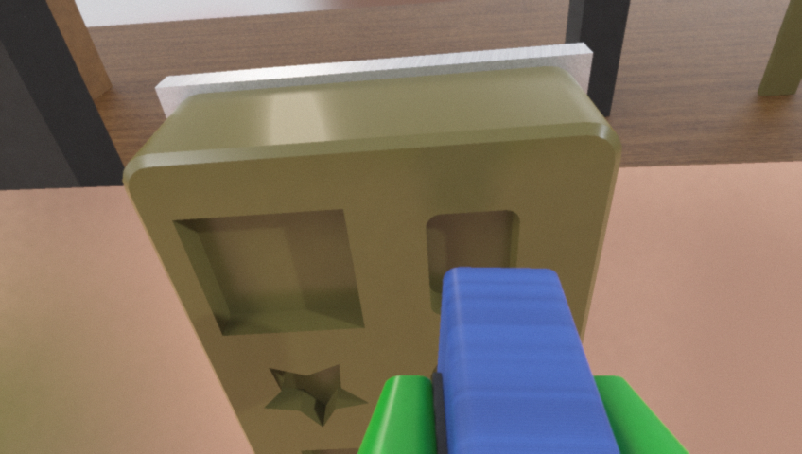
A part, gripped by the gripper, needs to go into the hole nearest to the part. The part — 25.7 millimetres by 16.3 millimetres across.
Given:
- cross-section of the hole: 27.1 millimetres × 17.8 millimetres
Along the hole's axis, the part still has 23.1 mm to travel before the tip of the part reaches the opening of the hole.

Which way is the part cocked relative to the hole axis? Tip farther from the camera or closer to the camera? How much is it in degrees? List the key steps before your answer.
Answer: If it were straight, the part would be seen about 49° from end-on
It's seen about 47° from end-on
Its back end leans 49 - 47 = 2° closer to the camera, so its tip points farther from the camera
Answer: farther, 2 deg
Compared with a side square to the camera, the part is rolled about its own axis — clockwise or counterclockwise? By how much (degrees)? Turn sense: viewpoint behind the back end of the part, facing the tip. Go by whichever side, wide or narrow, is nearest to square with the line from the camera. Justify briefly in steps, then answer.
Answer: Across its tip, its midline runs from (443, 327) to (540, 329)
Square to the camera, that would run from (444, 335) to (541, 322)
So it's rolled about 13° clockwise
Answer: clockwise, 13 deg
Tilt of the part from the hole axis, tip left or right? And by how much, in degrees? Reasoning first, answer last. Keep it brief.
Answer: Tip at (492, 328)
10 mm back along its center line: (501, 382)
If it were straight, that would be at (502, 383)
The difference has a component of 1.3 px left
At about 7.24 px/mm, that's 1.3 / 7.24 = 0.2 mm
Its back end leans asin(0.2 / 10) = 1° that way, so its tip points right
Answer: right, 1 deg
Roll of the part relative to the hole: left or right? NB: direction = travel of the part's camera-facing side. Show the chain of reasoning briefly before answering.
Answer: Across its tip, its midline runs from (443, 327) to (540, 329)
Matched to the hole, that would run from (443, 330) to (541, 326)
So it's rolled about 5° right
Answer: right
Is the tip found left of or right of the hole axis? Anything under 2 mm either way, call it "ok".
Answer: ok
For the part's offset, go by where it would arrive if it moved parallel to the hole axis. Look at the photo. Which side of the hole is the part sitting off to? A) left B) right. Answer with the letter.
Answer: B
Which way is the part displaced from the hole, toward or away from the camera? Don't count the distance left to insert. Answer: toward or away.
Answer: toward
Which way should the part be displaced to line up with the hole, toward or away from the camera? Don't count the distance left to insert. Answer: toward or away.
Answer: away
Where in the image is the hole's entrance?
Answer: (472, 267)
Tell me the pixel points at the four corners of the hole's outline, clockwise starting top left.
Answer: (425, 215), (521, 209), (513, 311), (431, 315)
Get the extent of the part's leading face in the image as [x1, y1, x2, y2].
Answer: [440, 267, 554, 379]
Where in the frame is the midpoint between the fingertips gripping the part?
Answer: (501, 393)
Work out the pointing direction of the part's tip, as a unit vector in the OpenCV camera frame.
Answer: [0.02, -0.58, 0.81]
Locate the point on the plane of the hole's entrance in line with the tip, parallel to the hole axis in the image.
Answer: (474, 237)
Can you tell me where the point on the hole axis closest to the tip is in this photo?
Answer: (488, 359)
